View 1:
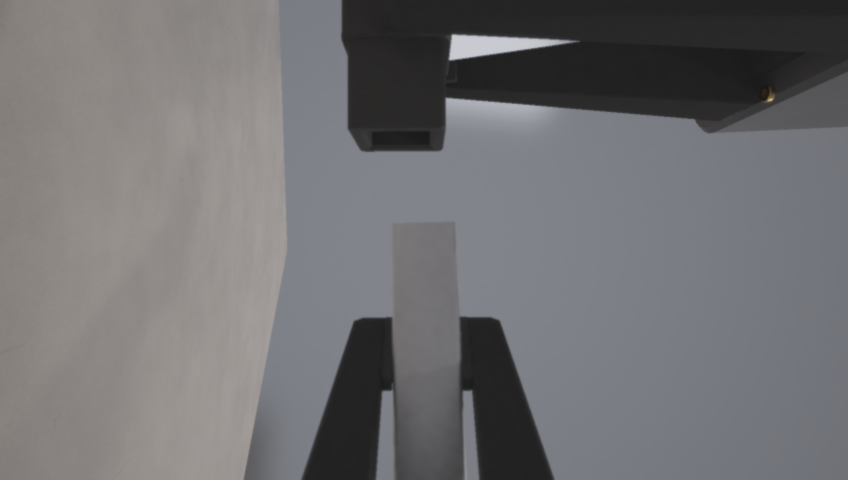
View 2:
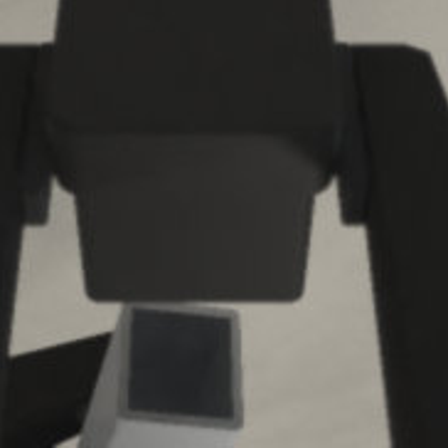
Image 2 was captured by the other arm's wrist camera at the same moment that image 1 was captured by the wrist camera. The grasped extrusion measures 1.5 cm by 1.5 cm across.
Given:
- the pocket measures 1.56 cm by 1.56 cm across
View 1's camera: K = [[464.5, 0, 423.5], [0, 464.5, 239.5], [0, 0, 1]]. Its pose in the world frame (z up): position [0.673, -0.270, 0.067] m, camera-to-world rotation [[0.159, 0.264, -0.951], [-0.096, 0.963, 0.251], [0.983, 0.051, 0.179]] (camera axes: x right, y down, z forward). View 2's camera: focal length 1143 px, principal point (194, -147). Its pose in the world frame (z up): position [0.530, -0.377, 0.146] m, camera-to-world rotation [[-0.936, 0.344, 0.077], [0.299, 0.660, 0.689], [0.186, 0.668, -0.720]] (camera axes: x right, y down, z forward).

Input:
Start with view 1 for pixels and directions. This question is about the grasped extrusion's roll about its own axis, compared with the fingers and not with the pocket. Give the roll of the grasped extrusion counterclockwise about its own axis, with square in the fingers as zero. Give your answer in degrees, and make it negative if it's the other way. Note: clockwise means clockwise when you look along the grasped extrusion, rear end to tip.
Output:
0

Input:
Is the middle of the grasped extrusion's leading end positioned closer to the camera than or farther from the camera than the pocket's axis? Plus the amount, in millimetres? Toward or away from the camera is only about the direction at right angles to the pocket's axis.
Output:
1.8 mm closer

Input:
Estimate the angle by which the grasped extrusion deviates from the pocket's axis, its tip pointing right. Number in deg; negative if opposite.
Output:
-1

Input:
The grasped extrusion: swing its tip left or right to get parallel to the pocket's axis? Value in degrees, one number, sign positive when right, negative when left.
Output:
1

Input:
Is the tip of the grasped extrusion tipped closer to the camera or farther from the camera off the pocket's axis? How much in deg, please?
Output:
12° farther

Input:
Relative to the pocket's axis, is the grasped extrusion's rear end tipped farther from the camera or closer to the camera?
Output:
closer
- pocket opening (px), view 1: (399, 141)
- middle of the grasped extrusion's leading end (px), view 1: (423, 231)
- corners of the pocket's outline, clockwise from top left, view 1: (364, 132), (430, 132), (429, 148), (372, 148)
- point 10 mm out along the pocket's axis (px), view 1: (399, 180)
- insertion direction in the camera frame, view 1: [-0.01, -1.00, 0.05]
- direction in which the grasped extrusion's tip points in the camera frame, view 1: [-0.02, -0.97, 0.25]
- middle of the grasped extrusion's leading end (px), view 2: (181, 361)
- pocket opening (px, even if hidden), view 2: (194, 206)
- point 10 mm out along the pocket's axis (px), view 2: (194, 255)
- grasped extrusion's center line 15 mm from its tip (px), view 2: (158, 419)
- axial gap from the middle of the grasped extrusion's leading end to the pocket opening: 23.1 mm
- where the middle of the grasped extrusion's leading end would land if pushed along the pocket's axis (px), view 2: (179, 257)
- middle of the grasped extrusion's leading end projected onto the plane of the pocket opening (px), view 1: (423, 139)

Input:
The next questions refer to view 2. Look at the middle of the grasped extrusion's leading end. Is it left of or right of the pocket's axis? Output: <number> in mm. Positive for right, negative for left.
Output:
-1.7

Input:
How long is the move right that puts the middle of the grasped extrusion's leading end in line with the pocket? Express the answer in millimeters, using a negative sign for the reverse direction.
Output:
1.7

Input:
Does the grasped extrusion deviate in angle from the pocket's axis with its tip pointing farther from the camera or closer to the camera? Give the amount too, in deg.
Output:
1° farther
